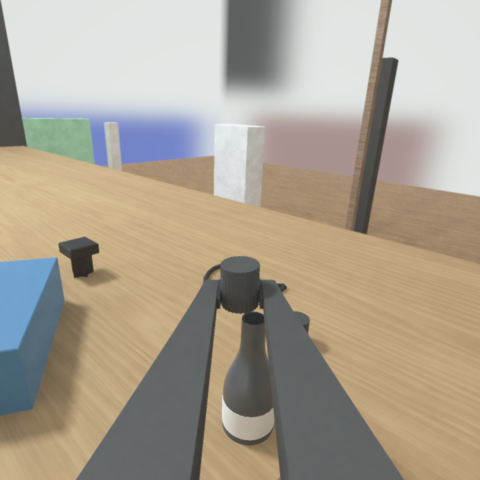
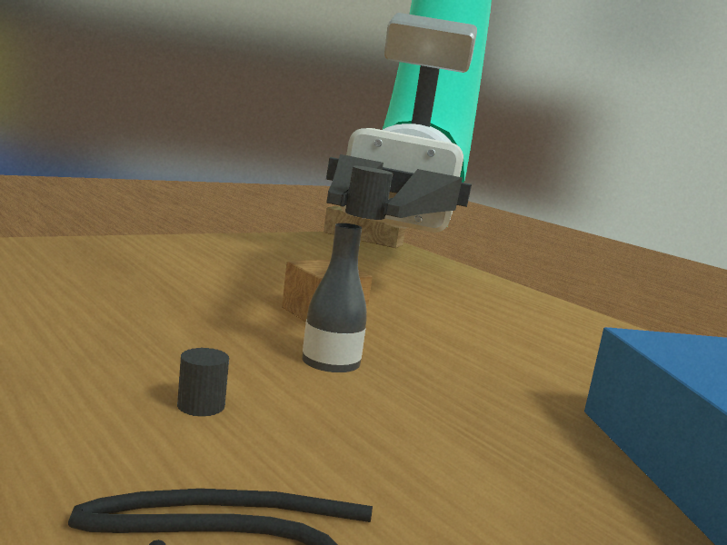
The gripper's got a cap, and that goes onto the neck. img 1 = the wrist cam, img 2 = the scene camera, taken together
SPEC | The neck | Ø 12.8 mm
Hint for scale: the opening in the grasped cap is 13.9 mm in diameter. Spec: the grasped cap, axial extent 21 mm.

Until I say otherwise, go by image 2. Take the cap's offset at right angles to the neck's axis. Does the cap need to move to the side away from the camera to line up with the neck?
Yes

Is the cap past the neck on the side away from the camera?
No

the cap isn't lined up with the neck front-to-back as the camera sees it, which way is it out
forward, toward the camera

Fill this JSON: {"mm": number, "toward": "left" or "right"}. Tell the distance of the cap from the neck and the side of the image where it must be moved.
{"mm": 7, "toward": "left"}

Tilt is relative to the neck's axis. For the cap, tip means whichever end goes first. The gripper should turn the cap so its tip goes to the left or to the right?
So the tip goes to the right.

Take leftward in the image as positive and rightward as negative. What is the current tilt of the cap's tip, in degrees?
2°
